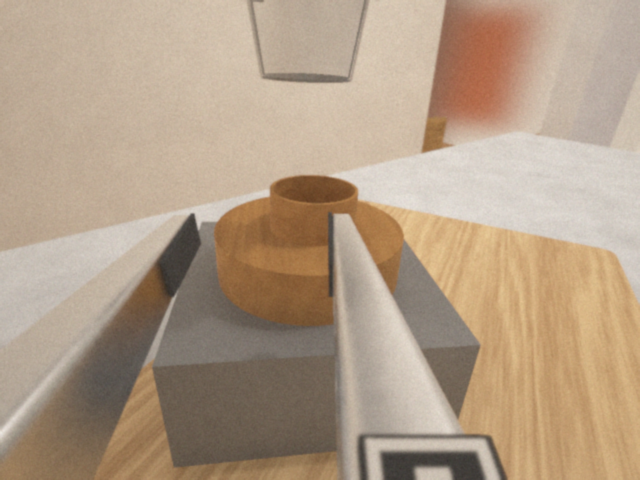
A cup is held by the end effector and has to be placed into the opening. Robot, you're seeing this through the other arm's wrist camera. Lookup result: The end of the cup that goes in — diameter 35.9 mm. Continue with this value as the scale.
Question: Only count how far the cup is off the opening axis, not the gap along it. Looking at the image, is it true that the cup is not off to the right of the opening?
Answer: Yes
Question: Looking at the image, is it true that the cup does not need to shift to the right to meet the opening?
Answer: No
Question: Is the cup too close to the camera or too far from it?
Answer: Too close
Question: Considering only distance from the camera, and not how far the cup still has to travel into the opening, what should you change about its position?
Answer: Move it farther from the camera
